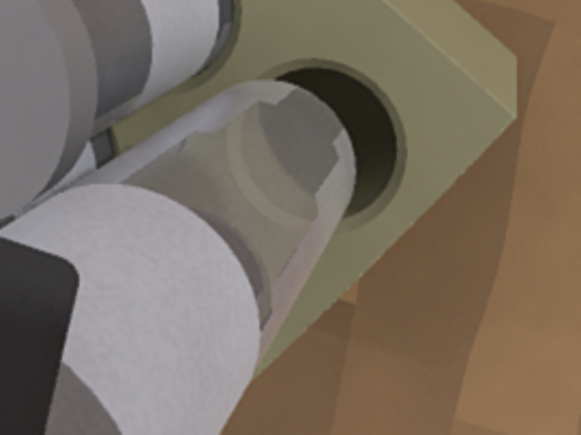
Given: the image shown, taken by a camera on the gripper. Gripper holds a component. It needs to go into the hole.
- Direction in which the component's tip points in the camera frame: [0.29, -0.18, 0.94]
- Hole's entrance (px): [315, 149]
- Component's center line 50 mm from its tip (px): [161, 279]
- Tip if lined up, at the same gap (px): [291, 180]

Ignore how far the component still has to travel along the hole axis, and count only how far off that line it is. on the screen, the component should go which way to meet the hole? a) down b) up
a

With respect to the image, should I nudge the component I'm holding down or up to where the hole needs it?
down
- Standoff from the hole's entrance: 18.0 mm
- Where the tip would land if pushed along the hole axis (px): [295, 136]

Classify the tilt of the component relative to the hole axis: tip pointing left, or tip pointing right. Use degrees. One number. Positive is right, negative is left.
-1

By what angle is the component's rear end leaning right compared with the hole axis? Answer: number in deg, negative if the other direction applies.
1
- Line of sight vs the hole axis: 20°
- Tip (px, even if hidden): [269, 165]

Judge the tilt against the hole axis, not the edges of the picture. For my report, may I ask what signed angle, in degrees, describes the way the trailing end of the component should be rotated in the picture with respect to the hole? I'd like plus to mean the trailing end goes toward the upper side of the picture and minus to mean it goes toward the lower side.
-2°

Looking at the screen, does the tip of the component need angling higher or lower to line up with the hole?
Higher
